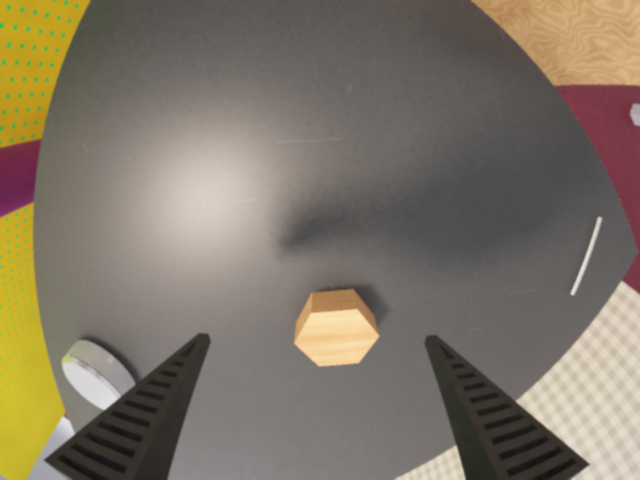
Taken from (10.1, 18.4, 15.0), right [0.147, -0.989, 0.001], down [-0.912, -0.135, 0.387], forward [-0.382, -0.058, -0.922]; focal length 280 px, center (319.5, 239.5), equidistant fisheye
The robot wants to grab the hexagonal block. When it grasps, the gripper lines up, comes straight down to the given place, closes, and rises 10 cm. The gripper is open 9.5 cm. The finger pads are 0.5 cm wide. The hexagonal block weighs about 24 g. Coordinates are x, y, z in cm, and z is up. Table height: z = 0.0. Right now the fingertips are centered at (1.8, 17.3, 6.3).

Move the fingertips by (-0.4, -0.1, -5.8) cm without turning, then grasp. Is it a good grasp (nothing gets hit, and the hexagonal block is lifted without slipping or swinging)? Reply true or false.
false

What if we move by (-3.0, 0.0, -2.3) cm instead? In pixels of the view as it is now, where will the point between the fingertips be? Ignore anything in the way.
(310, 353)

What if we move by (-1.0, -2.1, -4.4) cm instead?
(351, 305)

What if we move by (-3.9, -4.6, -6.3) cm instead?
(374, 327)

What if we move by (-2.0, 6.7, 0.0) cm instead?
(174, 349)

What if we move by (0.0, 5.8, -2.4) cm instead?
(204, 292)

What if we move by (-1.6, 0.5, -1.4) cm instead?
(303, 346)

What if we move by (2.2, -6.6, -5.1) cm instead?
(434, 260)
